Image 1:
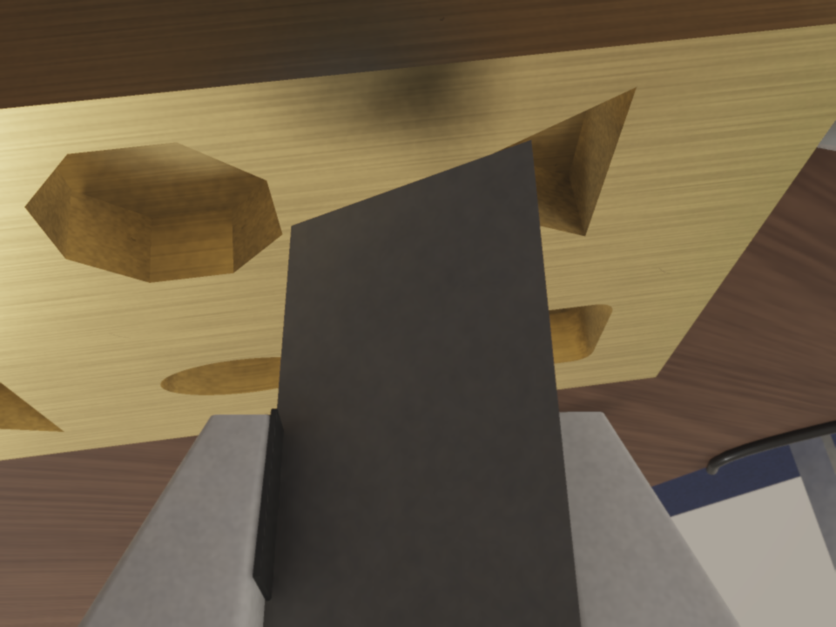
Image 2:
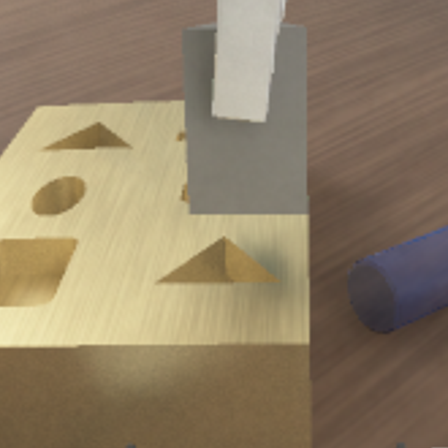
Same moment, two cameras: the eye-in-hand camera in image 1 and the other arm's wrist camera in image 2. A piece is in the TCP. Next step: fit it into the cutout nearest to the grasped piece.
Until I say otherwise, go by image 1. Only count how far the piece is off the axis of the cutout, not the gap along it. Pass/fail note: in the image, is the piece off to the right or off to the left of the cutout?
Off to the left

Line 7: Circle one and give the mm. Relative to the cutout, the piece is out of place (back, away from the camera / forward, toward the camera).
Forward, toward the camera, 12.7 mm

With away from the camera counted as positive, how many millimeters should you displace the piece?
12.7 mm

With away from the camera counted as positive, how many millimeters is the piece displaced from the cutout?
-12.7 mm

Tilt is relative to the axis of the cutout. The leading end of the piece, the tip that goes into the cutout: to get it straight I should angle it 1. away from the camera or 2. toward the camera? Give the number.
2

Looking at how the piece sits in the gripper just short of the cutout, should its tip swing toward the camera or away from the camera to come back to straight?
Its tip should swing 2° toward the camera.

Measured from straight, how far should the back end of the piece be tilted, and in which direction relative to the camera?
2°, away from the camera

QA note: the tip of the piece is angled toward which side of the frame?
Right

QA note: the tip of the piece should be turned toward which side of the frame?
Left

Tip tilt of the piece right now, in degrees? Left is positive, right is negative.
-7°
